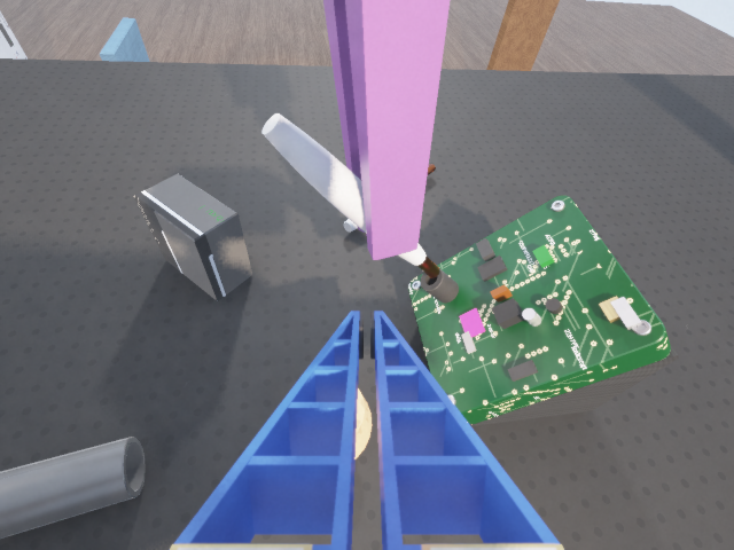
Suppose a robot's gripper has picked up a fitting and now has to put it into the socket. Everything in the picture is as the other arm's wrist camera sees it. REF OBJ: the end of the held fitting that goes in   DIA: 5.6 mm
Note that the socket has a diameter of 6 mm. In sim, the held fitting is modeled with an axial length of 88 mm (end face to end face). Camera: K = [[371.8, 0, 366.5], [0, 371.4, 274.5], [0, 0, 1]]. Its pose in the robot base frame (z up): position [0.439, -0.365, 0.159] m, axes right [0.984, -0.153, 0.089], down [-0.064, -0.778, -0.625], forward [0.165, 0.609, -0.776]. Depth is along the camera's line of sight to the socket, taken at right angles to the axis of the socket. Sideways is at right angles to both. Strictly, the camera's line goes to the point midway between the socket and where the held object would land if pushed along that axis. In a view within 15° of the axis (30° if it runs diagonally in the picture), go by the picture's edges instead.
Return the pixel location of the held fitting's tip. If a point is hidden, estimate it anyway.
[434, 272]

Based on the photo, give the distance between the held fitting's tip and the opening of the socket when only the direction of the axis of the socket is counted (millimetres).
2.5 mm

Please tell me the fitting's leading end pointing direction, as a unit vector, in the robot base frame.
[0.67, -0.01, -0.74]

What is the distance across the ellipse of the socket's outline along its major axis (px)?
14 px

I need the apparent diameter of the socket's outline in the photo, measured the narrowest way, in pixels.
11 px

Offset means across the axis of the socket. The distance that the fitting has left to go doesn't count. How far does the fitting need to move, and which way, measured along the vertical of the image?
2.9 mm toward the bottom

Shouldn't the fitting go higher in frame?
No

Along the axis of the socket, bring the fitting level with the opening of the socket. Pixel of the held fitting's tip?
[437, 274]

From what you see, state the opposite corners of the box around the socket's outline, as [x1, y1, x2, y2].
[425, 272, 437, 285]

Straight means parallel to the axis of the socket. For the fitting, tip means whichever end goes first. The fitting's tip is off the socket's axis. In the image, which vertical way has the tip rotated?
Down

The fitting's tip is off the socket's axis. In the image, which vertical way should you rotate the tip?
Up

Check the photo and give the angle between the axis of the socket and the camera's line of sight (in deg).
40°

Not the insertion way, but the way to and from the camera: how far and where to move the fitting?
1.2 mm farther from the camera

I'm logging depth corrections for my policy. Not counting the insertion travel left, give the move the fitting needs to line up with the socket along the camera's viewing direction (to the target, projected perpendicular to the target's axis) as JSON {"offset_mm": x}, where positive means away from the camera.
{"offset_mm": 1.2}

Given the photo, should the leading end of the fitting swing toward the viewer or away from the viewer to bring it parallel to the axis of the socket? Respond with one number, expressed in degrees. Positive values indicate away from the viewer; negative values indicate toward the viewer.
-1

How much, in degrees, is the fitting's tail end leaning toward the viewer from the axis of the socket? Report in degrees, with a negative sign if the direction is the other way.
1

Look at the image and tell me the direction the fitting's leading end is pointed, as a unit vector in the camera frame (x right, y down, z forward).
[0.60, 0.43, 0.68]

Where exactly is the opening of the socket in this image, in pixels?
[431, 278]
